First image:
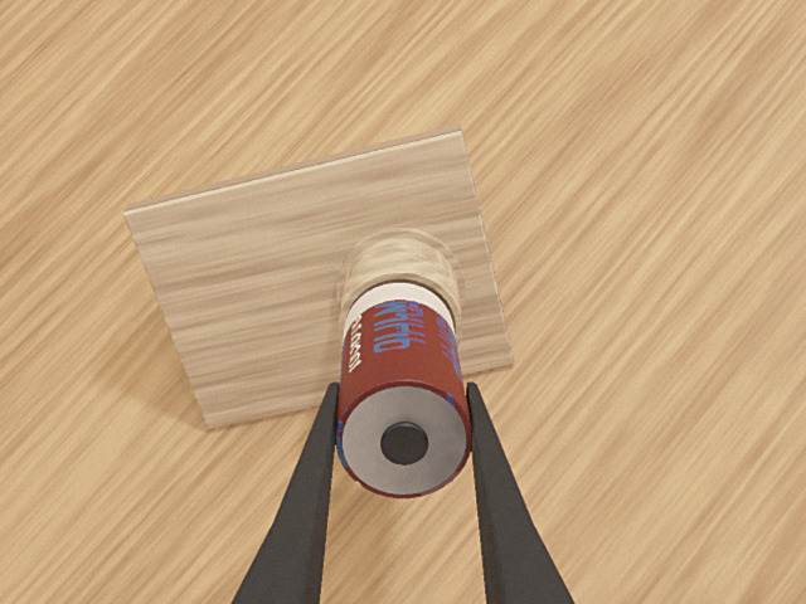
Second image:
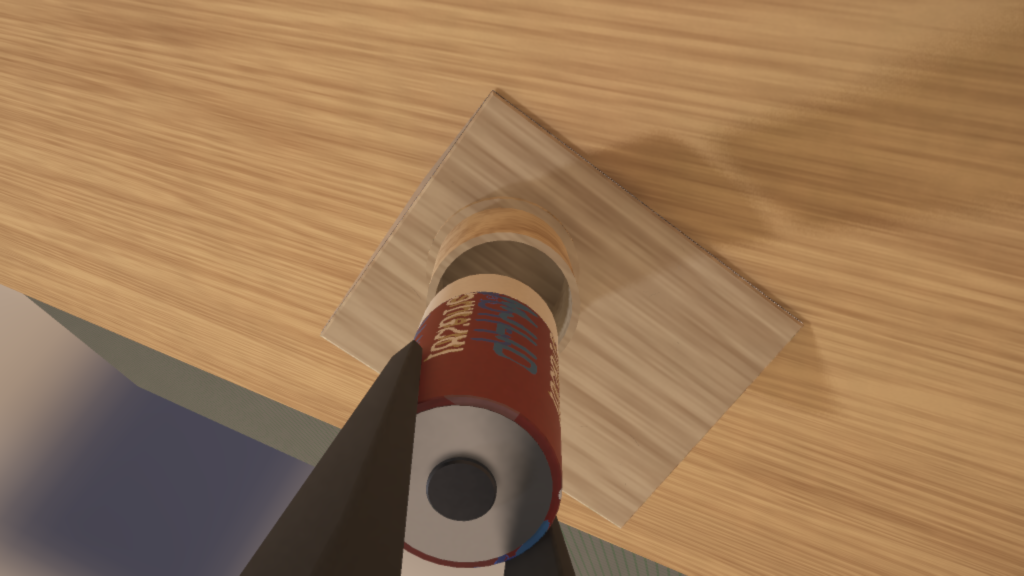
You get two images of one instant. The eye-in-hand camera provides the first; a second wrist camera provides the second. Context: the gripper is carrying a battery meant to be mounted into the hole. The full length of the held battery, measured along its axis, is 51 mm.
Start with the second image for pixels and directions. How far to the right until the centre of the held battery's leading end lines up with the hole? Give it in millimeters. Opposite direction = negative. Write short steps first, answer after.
Tip at (488, 338), hole at (503, 307)
Gap along the axis ≈ 9.9 mm
Pushed straight in, it lands at (489, 320)
Its miss has a component of 14.0 px to the left
Scale that way ≈ 5.01 px/mm
Offset = 14.0 / 5.01 = 2.8 mm
=> 2.8
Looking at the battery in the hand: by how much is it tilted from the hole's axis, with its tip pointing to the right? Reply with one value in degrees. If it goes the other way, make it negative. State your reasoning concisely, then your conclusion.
Tip at (488, 338)
50 mm back along its center line: (461, 486)
If it were straight, that would be at (484, 481)
The difference has a component of 22.2 px to the left
At about 7.76 px/mm, that's 22.2 / 7.76 = 2.9 mm
Its tail end leans asin(2.9 / 50) = 3° that way, so its tip points to the right
=> 3
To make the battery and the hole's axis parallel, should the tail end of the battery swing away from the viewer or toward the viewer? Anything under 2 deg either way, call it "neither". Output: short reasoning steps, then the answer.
Tip at (488, 338)
50 mm back along its center line: (461, 486)
If it were straight, that would be at (484, 481)
The difference has a component of 5.4 px away from the viewer
At about 6.77 px/mm, that's 5.4 / 6.77 = 0.8 mm
Its tail end leans asin(0.8 / 50) = 1° that way, so its tip points toward the viewer
=> neither
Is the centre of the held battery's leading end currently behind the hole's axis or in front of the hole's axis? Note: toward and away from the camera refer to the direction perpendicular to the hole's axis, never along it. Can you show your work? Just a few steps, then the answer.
The second image: tip at (488, 338), hole at (503, 307)
The first image: tip at (398, 333), hole at (400, 329)
Let g be the gap along the axis, d the offset away from the second image's camera, and s the offset to the right in the second image
s ≈ -2.8 mm
In the second image it looks 5.9 mm out along the axis: 0.33 g + 0.94 d + 0.03 s = 5.9
In the first image it looks 1.0 mm out along the axis: 0.46 g - 0.57 d + 0.68 s = 1.0
Solving: g = 9.9 mm, d = 2.9 mm
=> behind
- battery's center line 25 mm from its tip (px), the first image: (401, 381)
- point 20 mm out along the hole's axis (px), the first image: (400, 369)
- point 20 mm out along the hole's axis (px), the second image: (504, 344)
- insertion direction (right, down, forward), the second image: [-0.02, -0.32, 0.95]
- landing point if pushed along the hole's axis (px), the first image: (399, 314)
